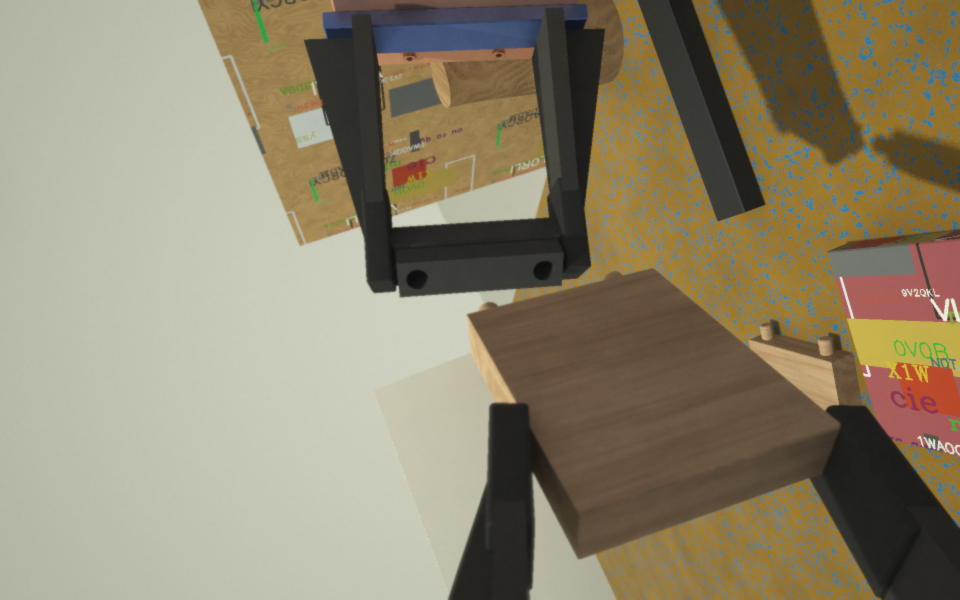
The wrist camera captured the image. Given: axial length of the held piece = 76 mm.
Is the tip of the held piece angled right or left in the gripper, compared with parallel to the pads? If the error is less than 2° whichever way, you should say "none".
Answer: Left
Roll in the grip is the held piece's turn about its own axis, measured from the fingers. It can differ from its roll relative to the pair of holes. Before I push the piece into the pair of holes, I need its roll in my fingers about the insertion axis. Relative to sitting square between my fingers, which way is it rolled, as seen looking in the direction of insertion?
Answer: Counterclockwise
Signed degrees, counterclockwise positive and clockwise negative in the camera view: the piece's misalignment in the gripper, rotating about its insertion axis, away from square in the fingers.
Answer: 3.7°
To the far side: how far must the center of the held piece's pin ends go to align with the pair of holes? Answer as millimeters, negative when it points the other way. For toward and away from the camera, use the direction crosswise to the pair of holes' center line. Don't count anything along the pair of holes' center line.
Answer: -6
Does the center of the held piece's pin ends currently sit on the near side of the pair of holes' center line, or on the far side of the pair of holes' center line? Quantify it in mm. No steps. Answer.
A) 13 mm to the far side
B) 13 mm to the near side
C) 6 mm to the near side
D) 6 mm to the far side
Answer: D
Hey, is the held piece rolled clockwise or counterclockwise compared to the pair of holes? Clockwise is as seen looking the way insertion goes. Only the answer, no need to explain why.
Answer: Counterclockwise
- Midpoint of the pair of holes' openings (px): [481, 275]
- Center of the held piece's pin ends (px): [551, 295]
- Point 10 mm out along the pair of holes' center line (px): [485, 291]
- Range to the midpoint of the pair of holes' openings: 18.5 cm
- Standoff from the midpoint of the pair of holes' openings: 14 mm
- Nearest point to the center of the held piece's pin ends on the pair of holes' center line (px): [486, 298]
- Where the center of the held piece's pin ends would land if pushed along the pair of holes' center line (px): [541, 272]
